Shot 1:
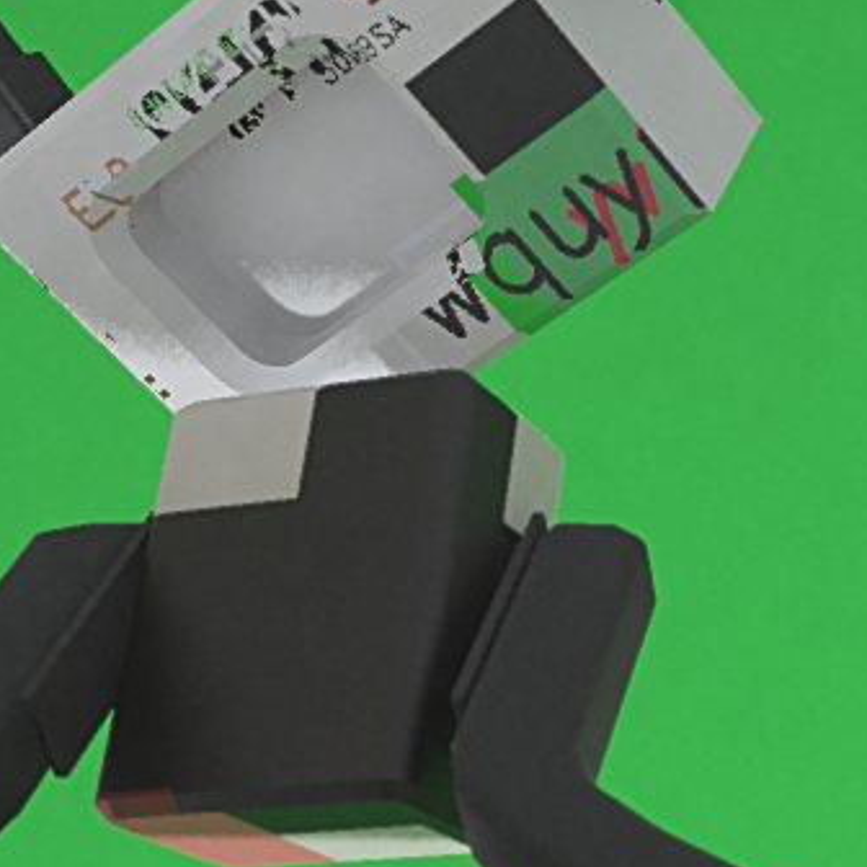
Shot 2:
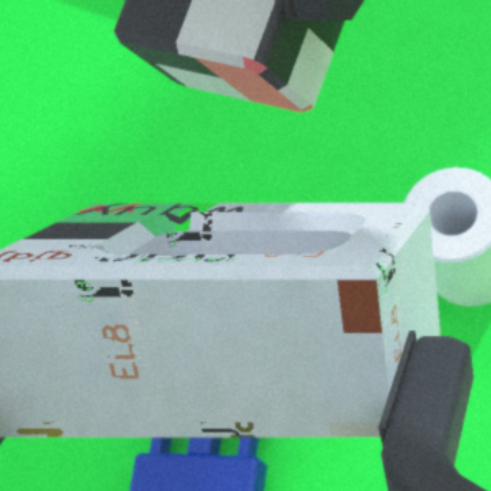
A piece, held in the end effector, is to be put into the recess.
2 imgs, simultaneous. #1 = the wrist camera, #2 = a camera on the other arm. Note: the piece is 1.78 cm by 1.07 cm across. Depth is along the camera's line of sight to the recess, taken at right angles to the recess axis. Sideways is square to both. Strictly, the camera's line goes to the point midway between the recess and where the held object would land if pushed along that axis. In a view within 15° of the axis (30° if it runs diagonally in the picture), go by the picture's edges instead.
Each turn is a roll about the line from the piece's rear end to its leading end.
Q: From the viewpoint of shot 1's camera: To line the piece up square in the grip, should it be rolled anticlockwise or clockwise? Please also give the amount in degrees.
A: Clockwise, 15.1°

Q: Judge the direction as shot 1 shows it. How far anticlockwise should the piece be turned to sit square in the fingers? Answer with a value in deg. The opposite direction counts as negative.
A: -15.1

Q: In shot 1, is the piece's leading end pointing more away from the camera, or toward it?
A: Away

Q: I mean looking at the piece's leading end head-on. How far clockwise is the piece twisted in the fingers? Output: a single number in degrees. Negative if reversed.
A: 15.1

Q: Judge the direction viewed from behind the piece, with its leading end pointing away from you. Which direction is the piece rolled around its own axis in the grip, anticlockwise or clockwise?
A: Anticlockwise
